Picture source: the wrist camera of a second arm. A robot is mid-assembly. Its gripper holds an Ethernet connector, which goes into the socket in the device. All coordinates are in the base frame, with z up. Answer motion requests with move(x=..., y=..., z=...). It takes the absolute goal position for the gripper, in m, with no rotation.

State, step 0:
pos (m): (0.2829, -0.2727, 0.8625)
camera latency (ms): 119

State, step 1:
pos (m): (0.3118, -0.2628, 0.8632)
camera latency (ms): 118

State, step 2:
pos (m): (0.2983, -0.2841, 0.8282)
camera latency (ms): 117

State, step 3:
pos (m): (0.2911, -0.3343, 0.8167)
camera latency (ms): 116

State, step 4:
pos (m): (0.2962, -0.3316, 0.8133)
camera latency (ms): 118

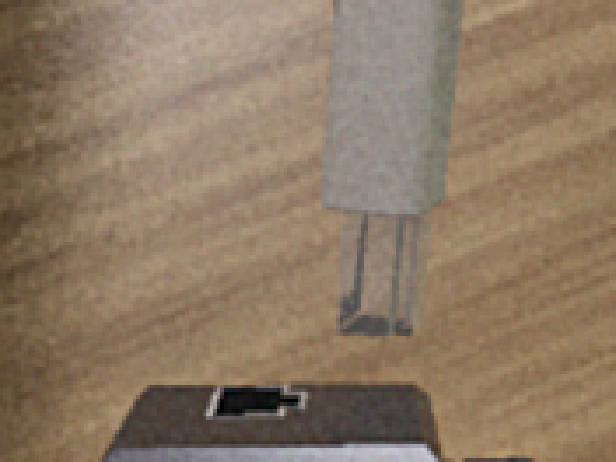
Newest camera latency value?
118 ms
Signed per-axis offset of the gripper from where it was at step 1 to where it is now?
(-0.0156, -0.0688, -0.0499)
